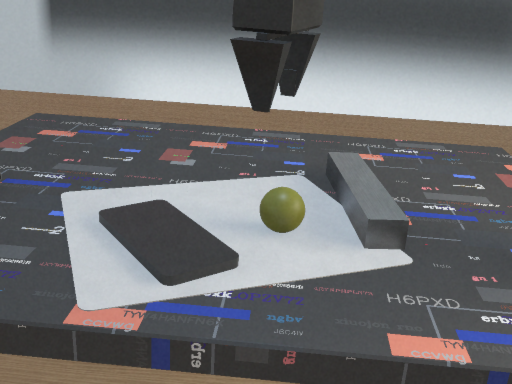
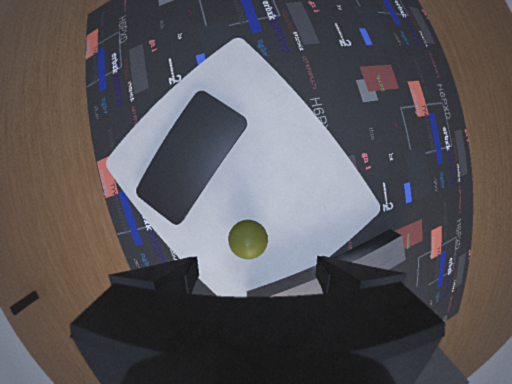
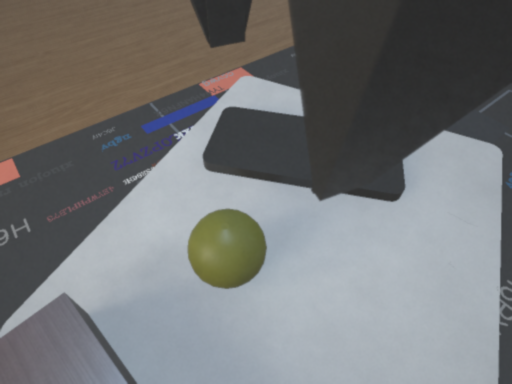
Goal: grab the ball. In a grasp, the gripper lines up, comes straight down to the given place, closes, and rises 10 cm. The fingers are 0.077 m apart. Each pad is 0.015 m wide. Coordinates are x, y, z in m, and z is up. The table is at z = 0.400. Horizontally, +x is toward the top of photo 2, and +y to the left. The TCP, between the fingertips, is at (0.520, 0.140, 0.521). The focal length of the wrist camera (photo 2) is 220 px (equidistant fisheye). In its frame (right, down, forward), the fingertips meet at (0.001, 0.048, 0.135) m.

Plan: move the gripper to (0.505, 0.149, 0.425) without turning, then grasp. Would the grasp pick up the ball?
Yes.

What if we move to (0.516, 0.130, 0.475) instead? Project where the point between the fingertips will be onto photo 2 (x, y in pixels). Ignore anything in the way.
(269, 246)

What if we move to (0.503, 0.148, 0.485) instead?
(247, 265)

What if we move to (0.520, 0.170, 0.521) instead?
(211, 266)

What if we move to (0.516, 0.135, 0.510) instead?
(264, 264)
